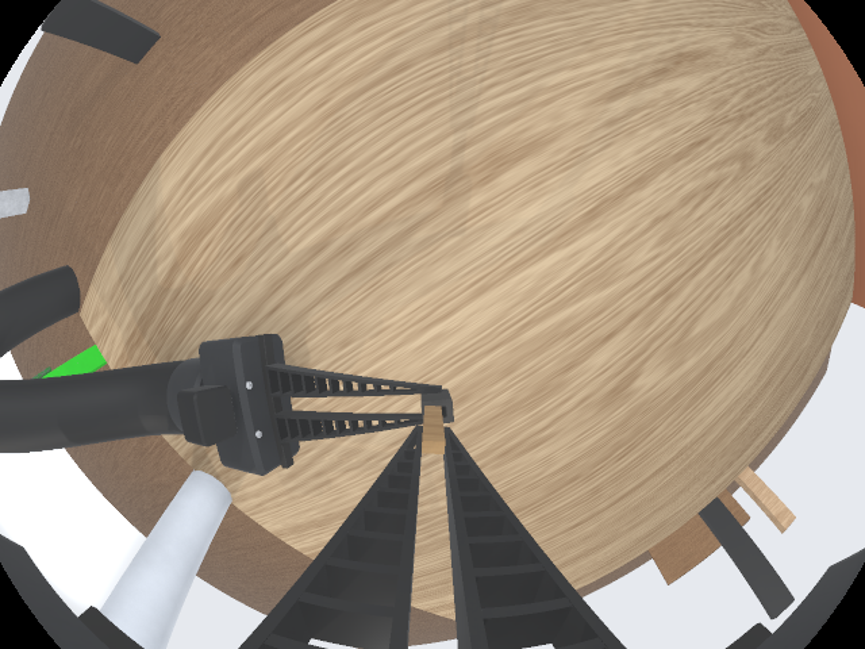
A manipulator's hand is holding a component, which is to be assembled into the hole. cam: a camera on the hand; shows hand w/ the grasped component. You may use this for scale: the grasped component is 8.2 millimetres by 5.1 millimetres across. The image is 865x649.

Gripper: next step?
Roll the component 9° counterclockwise, as seen from its back end. Move the component 2 mm right and 2 mm away from the camera. Then push it straight in.
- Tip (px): (432, 410)
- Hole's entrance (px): (437, 412)
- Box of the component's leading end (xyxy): [424, 405, 441, 415]
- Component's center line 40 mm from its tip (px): (433, 441)
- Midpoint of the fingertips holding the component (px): (432, 430)
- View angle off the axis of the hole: 17°
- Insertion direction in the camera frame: [-0.03, -0.01, 1.00]
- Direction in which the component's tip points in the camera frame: [0.00, -0.01, 1.00]
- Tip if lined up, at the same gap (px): (438, 414)
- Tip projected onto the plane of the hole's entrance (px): (432, 409)
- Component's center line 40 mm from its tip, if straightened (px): (436, 440)
